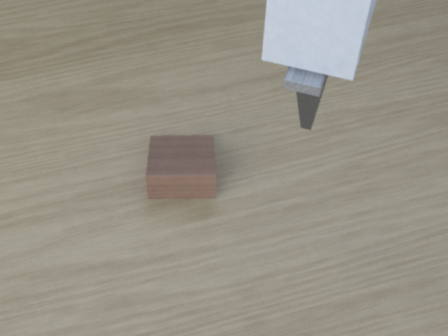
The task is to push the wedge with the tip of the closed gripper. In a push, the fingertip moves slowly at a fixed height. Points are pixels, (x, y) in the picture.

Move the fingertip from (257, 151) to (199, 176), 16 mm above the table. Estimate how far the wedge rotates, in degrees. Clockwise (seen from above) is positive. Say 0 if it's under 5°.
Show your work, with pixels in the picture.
In the picture, it goes mostly left.
The center of mass is at (181, 167). Projected to the push's height, it's at (181, 161).
The push's line passes below the center of mass.
Pushing left, below the center of mass, turns it clockwise.
Answer: 23
